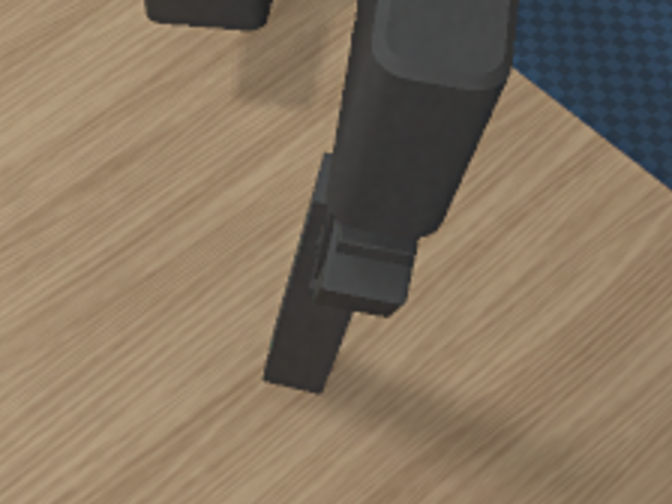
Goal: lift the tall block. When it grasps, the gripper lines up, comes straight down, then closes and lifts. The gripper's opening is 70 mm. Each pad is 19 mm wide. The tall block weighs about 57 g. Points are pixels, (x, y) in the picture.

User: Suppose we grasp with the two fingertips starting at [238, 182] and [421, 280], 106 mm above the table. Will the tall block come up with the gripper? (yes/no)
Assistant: yes
